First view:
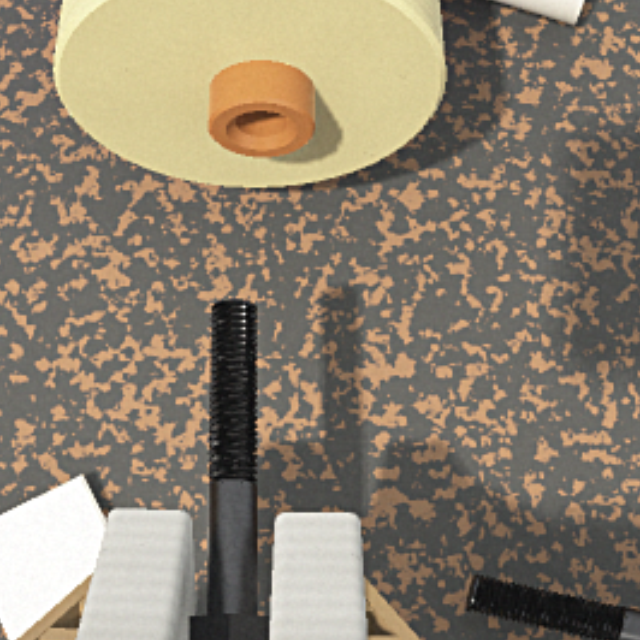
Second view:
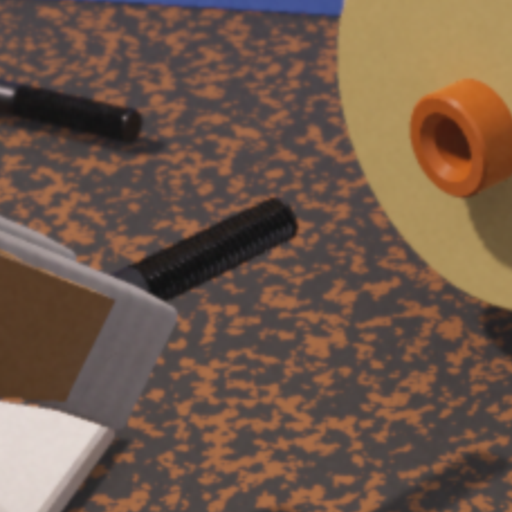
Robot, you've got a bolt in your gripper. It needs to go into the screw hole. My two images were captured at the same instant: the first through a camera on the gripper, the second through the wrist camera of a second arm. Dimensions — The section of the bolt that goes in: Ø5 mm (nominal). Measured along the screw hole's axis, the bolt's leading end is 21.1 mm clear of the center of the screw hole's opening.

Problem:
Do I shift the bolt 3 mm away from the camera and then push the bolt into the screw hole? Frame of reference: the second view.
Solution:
Not yet. That move goes the wrong way. Shift the bolt 3 mm toward the camera. Then guide it straight in.
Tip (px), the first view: (234, 307)
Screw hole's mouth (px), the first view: (261, 131)
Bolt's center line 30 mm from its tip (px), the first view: (232, 594)
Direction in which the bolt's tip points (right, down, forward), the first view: [-0.01, -0.89, 0.46]
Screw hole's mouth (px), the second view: (445, 147)
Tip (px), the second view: (283, 218)
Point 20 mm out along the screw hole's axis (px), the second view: (306, 212)
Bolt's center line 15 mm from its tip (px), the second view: (169, 273)
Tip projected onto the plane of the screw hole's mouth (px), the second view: (429, 150)
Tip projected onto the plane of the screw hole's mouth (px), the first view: (239, 136)
